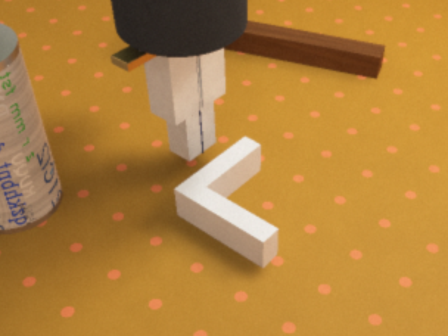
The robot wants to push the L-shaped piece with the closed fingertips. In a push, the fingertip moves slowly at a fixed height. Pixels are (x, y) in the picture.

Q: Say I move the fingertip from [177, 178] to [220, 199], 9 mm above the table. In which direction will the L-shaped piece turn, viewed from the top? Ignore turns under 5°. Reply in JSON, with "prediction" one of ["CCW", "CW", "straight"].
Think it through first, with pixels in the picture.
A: In the picture, it goes mostly right.
The center of mass is at [225, 199].
The push's line passes through the center of mass.
Pushing right, through the center of mass, slides it with almost no turn.
Answer: {"prediction": "straight"}
